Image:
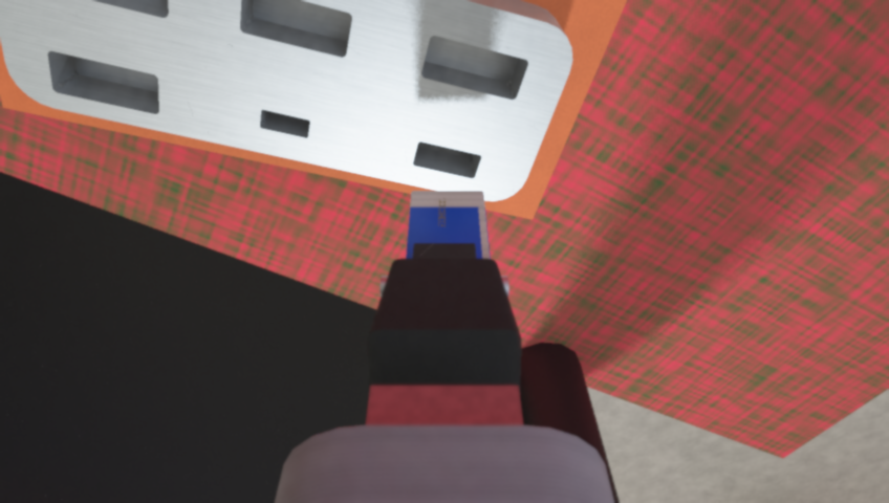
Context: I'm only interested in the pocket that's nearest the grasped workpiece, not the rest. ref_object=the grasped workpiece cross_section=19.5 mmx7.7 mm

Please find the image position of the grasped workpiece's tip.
(447, 202)
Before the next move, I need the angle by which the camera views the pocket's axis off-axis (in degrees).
28.4°
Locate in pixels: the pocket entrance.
(447, 160)
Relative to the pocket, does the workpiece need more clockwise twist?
Yes.
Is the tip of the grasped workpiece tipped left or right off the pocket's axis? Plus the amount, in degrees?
right, 1.7°
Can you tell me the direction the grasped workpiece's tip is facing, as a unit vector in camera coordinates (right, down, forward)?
[0.00, -0.62, 0.79]
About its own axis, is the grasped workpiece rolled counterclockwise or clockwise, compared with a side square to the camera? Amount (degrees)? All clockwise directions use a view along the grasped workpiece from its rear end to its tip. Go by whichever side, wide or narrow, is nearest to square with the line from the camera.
clockwise, 0.5°
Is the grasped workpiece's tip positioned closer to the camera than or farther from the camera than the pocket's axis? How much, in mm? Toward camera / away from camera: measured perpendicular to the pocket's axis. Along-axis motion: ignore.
closer, 2.7 mm
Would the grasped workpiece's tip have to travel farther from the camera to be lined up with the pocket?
yes
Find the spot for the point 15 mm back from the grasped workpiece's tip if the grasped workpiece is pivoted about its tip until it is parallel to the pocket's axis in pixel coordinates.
(449, 234)
